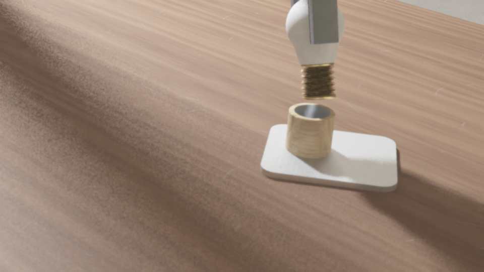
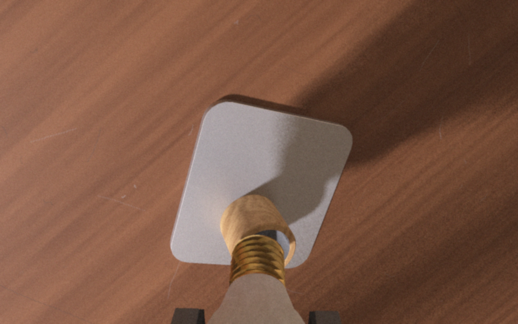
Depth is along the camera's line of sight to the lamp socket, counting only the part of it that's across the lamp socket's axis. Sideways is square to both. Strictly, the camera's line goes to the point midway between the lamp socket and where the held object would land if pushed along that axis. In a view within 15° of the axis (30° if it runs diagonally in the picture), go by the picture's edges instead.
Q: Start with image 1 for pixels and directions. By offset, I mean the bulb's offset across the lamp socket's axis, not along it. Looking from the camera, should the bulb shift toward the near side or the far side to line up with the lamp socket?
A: Near side
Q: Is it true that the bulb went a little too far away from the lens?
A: Yes
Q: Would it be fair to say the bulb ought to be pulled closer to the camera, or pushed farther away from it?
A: pulled
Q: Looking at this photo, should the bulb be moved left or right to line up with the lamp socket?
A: It should be moved left.
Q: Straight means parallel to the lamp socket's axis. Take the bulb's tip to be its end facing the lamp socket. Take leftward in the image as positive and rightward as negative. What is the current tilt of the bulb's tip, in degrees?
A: -10°
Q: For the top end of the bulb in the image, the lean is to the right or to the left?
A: left
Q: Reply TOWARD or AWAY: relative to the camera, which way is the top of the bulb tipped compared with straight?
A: AWAY
